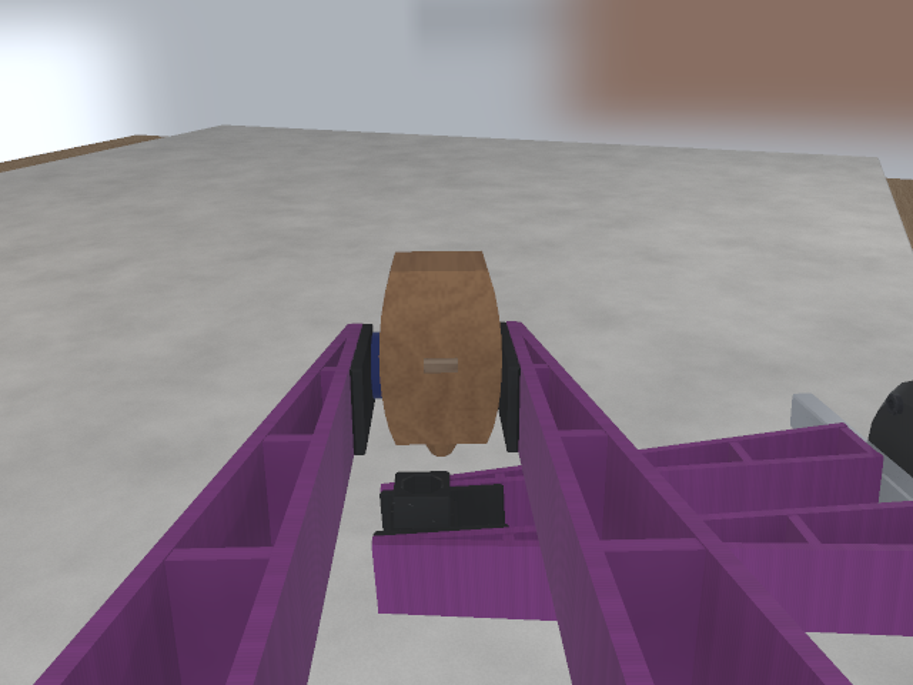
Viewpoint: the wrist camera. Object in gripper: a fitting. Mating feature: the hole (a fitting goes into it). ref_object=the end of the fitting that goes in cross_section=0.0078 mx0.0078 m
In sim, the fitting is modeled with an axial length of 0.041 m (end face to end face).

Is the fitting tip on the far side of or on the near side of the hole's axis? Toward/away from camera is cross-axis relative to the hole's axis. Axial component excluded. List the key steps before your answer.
Tip at x=441, y=452, hole at x=422, y=483
Gap along the axis ≈ 6.3 mm
Pushed straight in, it lands at x=441, y=478
Its miss has a component of 4.3 px to the far side
Scale that way ≈ 2.25 px/mm
Offset = 4.3 / 2.25 = 1.9 mm
So: Far side
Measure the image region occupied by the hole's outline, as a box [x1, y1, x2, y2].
[402, 474, 441, 493]
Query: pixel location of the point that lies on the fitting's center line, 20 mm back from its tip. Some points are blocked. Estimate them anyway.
x=440, y=362
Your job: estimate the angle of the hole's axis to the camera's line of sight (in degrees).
62
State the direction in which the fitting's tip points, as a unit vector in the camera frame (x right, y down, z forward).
[0.00, 0.95, 0.31]
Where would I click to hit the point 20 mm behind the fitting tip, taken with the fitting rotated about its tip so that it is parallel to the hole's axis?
x=440, y=362
